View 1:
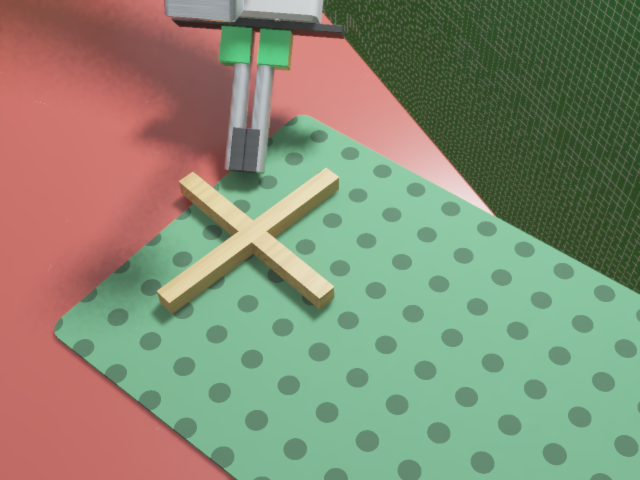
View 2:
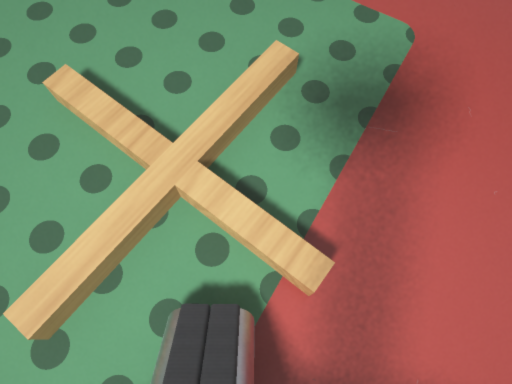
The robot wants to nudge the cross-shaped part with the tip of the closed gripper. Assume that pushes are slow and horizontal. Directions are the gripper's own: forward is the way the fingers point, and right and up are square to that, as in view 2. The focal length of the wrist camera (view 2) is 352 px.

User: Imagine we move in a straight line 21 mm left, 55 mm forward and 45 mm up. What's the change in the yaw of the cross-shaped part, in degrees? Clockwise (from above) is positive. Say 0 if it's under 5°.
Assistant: 0
